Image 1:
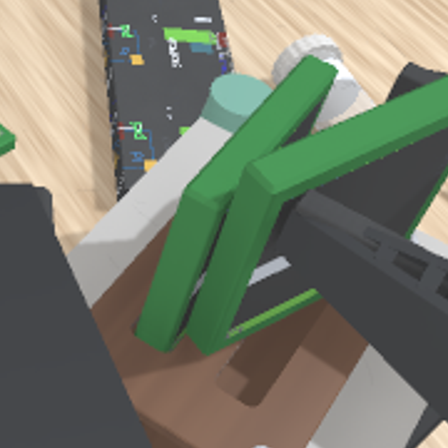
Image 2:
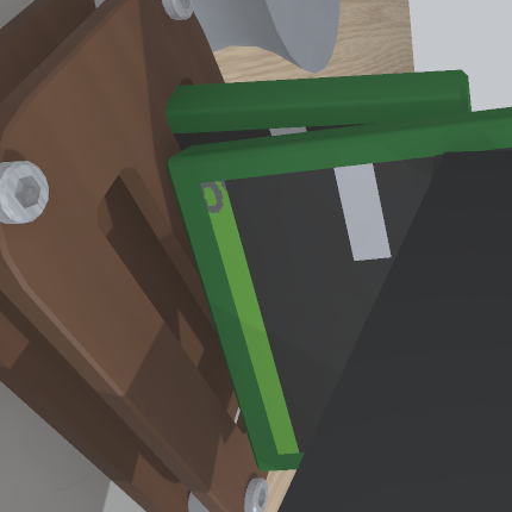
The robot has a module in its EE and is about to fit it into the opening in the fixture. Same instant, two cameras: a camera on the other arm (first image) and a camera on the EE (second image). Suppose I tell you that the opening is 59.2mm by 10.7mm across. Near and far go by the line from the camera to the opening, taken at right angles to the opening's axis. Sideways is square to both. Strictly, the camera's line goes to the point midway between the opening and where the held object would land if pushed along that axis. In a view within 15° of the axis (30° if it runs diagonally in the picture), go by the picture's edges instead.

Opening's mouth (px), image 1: x=292, y=312
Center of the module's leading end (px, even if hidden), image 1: x=293, y=295
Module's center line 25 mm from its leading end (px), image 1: x=327, y=227
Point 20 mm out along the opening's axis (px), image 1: x=322, y=256
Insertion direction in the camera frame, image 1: [-0.08, 0.65, 0.75]
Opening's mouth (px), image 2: x=197, y=320
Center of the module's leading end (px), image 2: x=223, y=317
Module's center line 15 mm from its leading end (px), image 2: x=312, y=309
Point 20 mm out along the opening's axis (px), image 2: x=320, y=315
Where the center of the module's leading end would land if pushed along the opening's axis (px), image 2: x=204, y=317
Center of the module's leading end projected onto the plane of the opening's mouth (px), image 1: x=288, y=304

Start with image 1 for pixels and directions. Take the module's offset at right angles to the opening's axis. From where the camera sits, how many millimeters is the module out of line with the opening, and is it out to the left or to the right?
1.6 mm, to the left

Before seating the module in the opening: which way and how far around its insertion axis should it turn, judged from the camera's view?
counterclockwise 24°

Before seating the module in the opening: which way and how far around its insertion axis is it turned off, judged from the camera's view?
clockwise 24°

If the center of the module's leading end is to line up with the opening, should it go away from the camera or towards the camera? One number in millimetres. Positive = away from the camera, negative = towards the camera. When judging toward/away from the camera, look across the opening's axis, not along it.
-2.0

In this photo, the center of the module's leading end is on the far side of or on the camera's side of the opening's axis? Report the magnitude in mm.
Far side, 2.0 mm

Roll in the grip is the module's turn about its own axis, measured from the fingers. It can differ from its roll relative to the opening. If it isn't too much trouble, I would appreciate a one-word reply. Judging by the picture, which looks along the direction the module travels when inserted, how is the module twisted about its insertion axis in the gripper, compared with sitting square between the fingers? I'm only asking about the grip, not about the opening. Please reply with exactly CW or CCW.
CW

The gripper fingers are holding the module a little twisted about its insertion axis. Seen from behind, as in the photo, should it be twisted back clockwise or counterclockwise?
Counterclockwise

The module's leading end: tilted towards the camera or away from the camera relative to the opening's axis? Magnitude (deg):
Away, 5°

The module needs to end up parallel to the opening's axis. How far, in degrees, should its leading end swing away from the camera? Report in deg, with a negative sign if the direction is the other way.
-5

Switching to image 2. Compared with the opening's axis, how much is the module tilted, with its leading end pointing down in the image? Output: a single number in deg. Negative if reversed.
3
